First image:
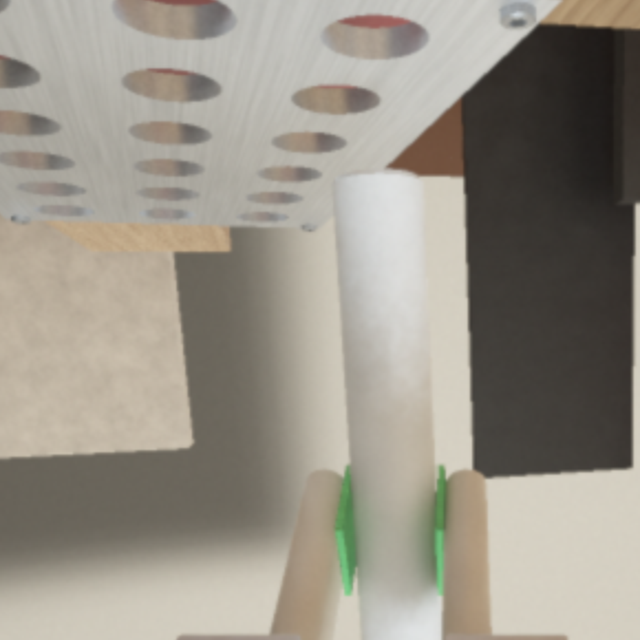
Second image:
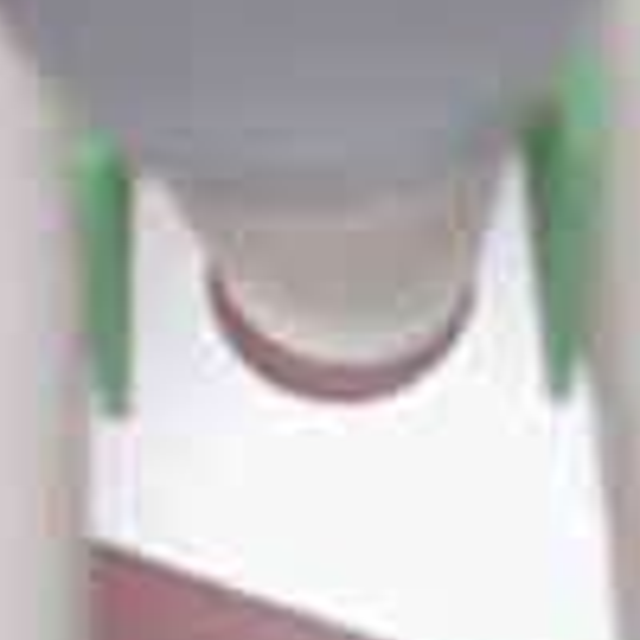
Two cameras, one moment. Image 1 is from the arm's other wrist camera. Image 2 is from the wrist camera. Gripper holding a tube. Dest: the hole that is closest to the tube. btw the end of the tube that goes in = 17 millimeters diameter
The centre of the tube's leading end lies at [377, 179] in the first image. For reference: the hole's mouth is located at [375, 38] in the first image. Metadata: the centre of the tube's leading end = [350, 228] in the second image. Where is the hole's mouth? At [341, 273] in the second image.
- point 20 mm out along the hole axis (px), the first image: [381, 158]
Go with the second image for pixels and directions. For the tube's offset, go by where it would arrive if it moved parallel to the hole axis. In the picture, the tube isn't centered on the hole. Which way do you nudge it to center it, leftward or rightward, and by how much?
Leftward, 1.0 mm
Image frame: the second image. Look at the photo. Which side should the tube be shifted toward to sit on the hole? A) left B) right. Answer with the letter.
A
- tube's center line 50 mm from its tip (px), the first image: [391, 447]
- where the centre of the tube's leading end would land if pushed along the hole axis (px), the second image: [355, 263]
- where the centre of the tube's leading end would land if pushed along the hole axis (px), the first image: [370, 40]
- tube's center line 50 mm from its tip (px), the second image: [333, 115]
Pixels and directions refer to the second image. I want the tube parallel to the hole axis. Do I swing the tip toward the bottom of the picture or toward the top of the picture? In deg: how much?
0.0°
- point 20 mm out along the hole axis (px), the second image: [336, 244]
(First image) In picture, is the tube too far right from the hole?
No
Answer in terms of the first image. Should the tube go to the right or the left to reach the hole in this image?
The right
